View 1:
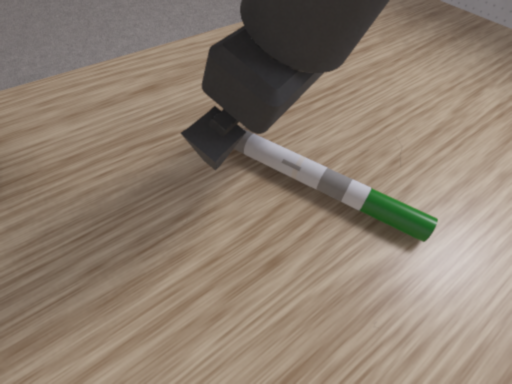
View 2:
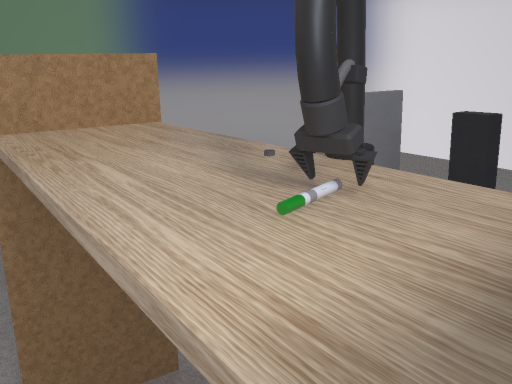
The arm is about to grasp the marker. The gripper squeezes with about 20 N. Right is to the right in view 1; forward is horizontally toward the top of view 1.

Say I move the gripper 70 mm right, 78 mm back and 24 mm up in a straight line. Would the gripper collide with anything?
No.
